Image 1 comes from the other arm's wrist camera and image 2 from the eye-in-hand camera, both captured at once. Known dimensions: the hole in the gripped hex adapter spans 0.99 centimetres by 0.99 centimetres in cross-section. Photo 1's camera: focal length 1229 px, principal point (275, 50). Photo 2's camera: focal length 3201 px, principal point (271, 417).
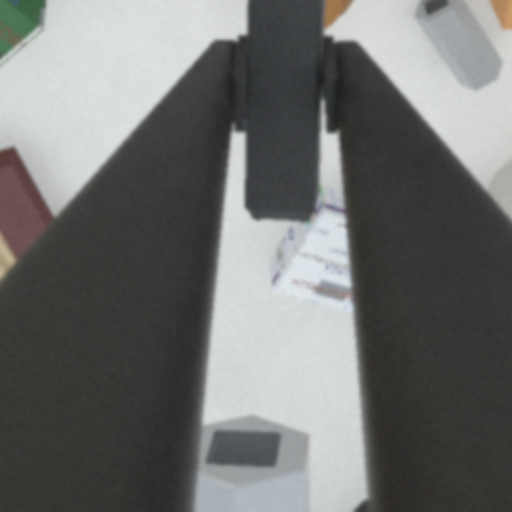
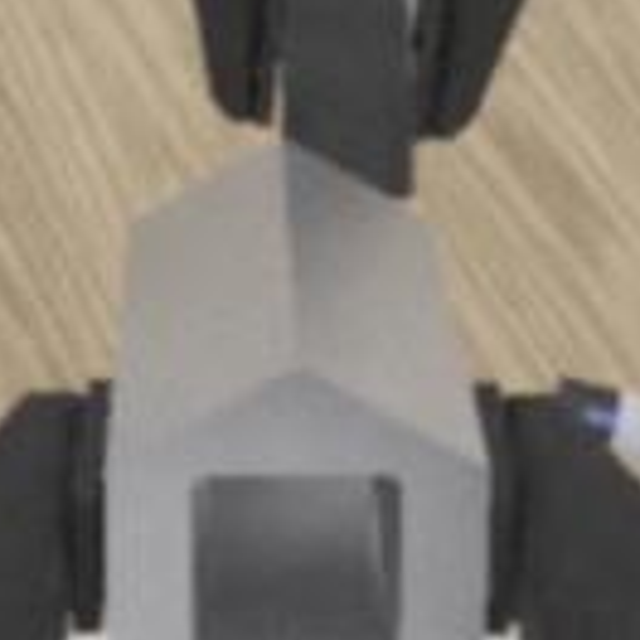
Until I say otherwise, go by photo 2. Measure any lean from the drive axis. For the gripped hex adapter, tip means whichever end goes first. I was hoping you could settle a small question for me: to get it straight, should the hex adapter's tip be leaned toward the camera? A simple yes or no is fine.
Yes

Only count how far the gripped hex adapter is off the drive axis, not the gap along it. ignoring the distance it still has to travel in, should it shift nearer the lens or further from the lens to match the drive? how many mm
further from the lens, 0.8 mm

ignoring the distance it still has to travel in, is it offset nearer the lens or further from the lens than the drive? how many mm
nearer the lens, 0.8 mm

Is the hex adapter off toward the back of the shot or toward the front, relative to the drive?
Toward the front

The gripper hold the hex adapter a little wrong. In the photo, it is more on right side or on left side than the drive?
Left side
